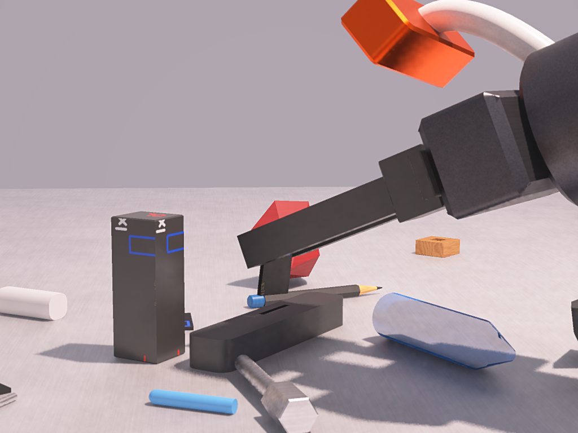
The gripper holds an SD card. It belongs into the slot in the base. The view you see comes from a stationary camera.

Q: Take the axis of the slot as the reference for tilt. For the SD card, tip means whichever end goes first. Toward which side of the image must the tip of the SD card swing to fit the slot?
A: Right
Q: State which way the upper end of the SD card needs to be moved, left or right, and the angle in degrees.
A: Left, 6.2 degrees
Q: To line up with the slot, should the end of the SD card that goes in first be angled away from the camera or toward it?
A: away
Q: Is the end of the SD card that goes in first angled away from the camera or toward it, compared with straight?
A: toward
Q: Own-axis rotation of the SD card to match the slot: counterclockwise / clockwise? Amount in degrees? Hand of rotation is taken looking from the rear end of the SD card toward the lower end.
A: counterclockwise, 2.8 degrees
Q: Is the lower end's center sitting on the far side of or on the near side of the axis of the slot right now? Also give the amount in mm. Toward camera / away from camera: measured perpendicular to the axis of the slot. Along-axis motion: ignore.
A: Unclear from this view: probably between 9.0 mm to the near side and 1.0 mm to the far side. I'd look again from closer, or from another side.
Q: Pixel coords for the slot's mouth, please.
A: (274, 309)
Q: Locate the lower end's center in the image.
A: (272, 294)
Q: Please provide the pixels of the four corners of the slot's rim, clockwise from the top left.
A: (258, 313), (285, 304), (289, 305), (263, 314)
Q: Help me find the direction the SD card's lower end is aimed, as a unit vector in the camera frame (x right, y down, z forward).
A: [-0.11, 0.99, 0.06]
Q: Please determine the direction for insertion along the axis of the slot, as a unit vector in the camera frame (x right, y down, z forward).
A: [0.00, 0.99, 0.14]
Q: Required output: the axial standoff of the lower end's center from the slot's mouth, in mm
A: 8.9 mm
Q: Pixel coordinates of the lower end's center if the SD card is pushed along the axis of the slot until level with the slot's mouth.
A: (272, 312)
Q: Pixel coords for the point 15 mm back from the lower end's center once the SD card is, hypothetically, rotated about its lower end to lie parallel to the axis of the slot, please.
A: (272, 264)
